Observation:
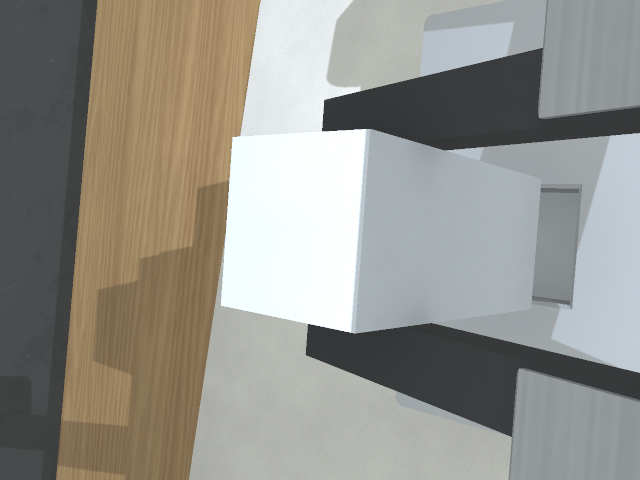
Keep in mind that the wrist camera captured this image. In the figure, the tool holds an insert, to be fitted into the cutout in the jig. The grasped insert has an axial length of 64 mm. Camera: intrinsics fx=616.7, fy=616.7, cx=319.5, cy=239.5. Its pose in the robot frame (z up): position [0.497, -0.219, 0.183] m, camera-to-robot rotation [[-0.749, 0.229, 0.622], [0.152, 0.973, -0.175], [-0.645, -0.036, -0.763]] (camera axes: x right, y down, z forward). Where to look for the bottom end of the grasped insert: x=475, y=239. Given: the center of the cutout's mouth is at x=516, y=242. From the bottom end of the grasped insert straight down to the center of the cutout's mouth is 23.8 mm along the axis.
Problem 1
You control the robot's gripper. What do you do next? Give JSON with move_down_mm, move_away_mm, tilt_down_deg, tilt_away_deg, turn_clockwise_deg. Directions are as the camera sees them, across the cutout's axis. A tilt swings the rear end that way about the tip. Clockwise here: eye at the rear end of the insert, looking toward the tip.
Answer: {"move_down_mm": -0.1, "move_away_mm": 0.1, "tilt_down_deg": 0, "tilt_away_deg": 0, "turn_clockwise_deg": 0}

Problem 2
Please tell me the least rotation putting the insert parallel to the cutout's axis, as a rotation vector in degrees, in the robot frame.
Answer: [0, 0, 0]

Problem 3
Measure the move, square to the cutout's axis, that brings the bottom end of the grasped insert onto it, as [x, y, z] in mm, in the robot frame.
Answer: [0.1, -0.1, 0.0]

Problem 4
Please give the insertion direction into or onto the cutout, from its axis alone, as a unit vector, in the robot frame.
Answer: [0.00, 0.00, -1.00]

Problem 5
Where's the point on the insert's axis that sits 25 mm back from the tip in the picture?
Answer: x=420, y=235

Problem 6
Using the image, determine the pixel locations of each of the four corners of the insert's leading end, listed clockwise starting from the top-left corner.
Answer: x=427, y=178, x=541, y=178, x=531, y=309, x=418, y=293

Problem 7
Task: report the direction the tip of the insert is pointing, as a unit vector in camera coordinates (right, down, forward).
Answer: [0.65, 0.03, 0.76]

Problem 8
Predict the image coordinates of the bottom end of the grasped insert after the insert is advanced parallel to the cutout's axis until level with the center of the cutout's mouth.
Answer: x=516, y=243

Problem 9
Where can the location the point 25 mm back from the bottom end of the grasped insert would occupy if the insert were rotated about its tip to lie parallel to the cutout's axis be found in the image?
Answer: x=420, y=235

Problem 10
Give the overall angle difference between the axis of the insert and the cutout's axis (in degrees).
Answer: 0
